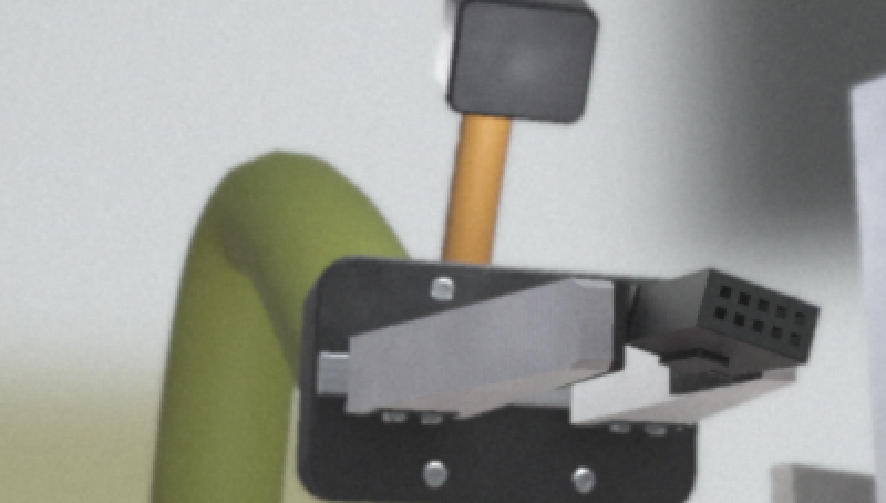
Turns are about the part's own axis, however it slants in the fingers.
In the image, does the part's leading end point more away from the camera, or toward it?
Toward
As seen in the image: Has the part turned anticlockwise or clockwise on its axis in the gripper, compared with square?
Clockwise
